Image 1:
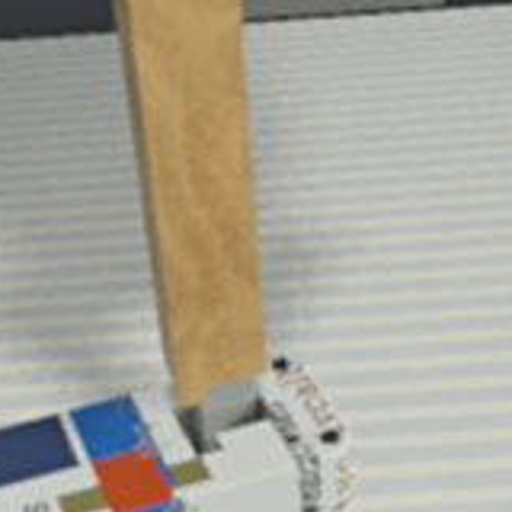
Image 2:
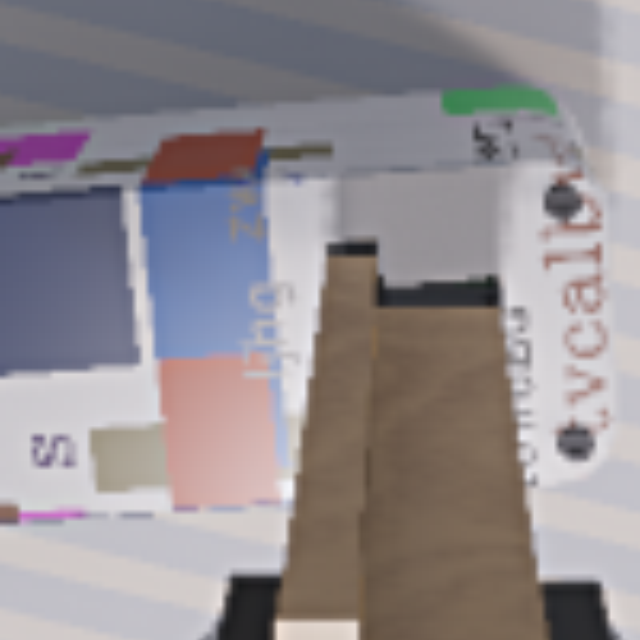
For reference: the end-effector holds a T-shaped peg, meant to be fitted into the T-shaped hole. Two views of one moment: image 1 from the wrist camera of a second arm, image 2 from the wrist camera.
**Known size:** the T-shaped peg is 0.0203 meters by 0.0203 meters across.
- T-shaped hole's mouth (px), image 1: x=225, y=417
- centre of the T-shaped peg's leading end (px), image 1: x=217, y=371
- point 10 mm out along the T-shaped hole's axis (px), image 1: x=222, y=381
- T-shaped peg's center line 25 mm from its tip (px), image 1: x=206, y=270
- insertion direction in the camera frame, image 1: [0.05, 0.76, 0.65]
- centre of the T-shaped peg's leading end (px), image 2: x=412, y=342
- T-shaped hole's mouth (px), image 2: x=417, y=320
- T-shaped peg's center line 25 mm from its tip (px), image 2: x=412, y=406
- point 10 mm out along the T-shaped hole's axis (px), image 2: x=417, y=342
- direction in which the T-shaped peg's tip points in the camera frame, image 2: [-0.03, -0.34, 0.94]
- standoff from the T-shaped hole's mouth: 12.2 mm
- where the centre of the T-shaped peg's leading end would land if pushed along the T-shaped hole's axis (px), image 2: x=411, y=315
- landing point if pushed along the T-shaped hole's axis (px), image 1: x=222, y=417
